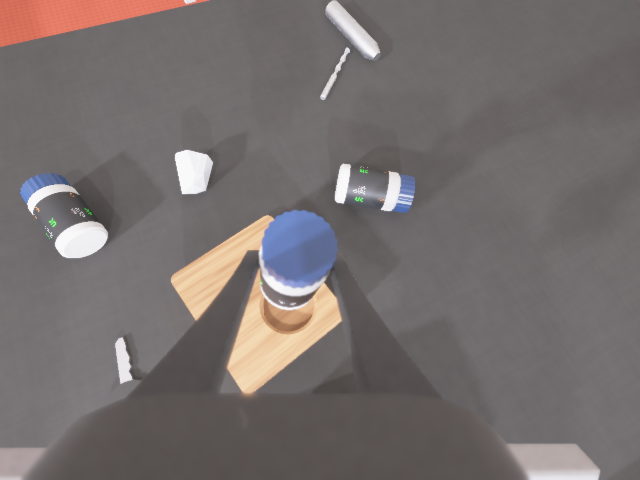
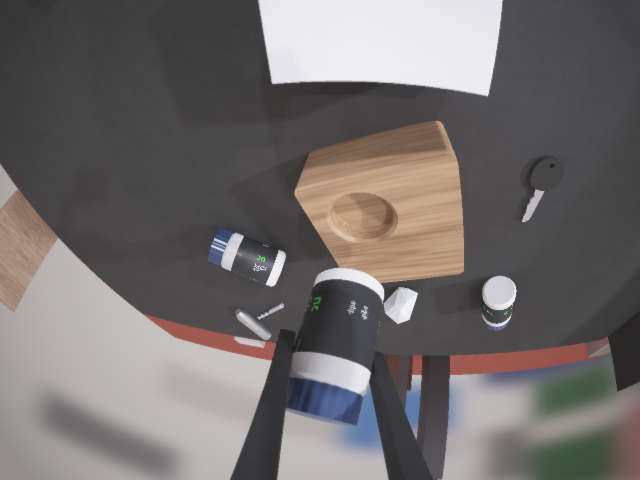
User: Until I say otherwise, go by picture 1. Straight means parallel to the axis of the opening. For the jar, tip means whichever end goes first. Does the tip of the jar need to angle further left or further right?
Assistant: Further right
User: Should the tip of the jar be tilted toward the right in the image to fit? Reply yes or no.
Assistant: yes
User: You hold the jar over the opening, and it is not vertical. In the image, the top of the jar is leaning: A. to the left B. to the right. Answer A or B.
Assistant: B
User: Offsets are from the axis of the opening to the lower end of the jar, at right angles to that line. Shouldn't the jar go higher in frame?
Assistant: No
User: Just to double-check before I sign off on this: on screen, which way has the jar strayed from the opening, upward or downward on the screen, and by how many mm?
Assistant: Upward, 6.5 mm
